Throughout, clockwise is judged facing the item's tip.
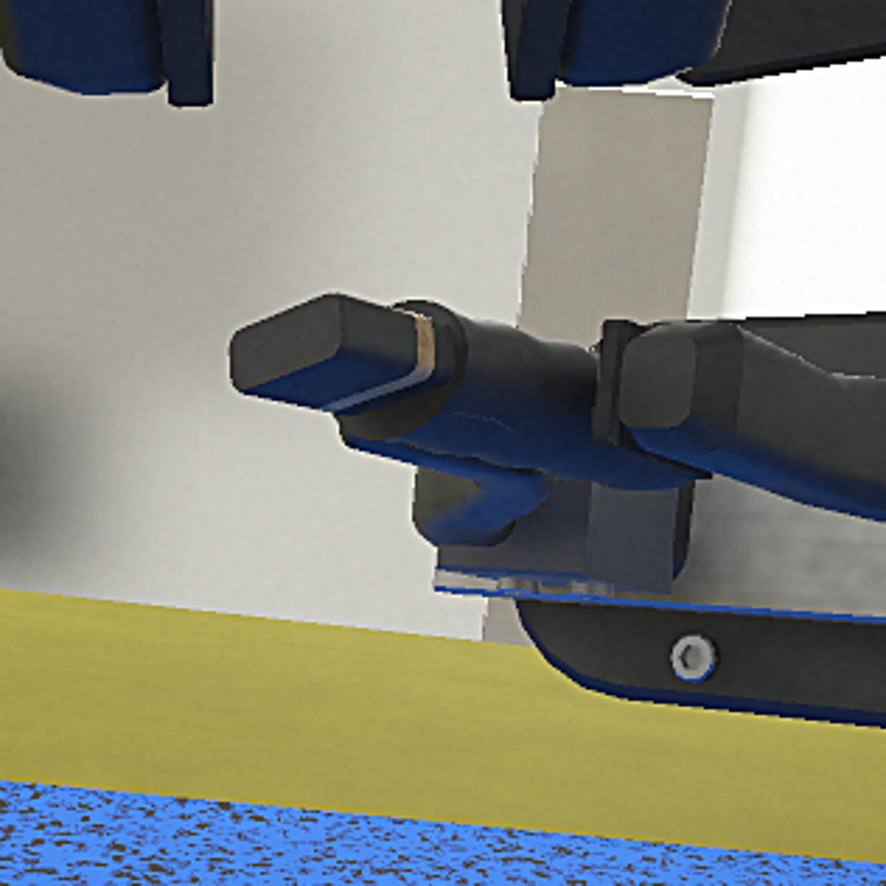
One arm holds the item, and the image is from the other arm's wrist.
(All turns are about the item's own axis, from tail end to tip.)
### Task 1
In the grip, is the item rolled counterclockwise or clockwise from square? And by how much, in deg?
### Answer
12° counterclockwise
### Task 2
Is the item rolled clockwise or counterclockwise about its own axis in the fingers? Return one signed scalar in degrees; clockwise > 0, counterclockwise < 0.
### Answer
-12
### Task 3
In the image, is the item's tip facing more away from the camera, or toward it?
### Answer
toward
